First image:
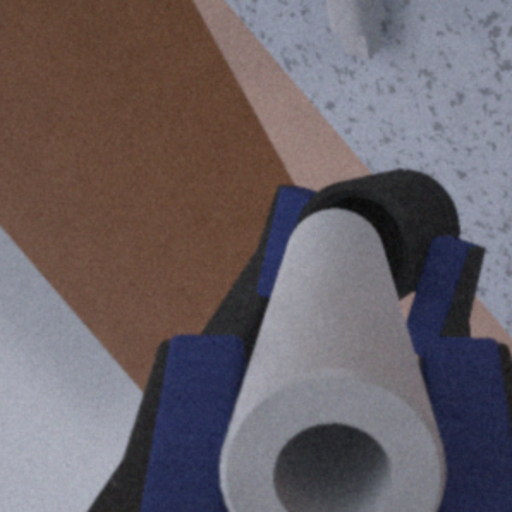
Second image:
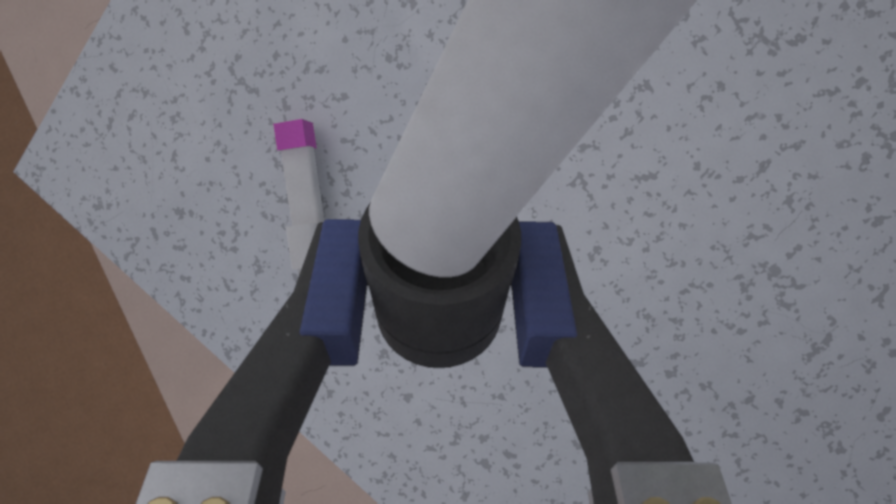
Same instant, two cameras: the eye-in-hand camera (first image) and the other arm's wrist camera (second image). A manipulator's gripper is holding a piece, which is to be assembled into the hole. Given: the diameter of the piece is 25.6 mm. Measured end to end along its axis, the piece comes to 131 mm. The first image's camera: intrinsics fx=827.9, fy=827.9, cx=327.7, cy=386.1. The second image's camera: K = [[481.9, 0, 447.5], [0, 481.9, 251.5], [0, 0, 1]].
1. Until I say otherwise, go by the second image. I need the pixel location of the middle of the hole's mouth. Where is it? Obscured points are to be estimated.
(440, 231)

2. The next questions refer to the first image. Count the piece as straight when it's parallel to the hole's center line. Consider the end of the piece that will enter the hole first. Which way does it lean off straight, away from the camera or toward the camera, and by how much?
Away from the camera, 23°

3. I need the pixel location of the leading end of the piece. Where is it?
(334, 258)

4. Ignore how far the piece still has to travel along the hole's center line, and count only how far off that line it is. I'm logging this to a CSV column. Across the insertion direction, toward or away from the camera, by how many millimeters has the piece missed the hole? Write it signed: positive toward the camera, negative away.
-3.2

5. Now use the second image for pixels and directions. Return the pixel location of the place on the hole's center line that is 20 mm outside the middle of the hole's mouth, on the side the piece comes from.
(440, 168)

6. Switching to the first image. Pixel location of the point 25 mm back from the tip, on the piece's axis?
(334, 278)

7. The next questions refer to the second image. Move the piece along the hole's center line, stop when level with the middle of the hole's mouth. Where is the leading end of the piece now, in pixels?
(429, 239)

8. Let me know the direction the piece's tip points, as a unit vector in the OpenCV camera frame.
[-0.43, 0.58, 0.70]

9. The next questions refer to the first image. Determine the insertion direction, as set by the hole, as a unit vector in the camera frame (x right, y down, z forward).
[0.43, -0.30, 0.85]

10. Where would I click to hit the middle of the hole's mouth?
(353, 249)

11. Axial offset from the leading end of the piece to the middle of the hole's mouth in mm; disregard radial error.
5.5 mm

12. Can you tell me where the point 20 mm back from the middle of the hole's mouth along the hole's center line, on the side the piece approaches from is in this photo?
(320, 263)

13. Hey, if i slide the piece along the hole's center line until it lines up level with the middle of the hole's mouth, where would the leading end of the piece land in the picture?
(343, 255)

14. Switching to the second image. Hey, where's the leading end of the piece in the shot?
(428, 224)

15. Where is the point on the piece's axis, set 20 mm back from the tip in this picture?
(473, 155)

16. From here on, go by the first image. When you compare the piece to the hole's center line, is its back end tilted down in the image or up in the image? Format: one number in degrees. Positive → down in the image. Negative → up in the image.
10

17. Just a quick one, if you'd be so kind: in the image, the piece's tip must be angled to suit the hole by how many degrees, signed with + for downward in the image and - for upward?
+10°
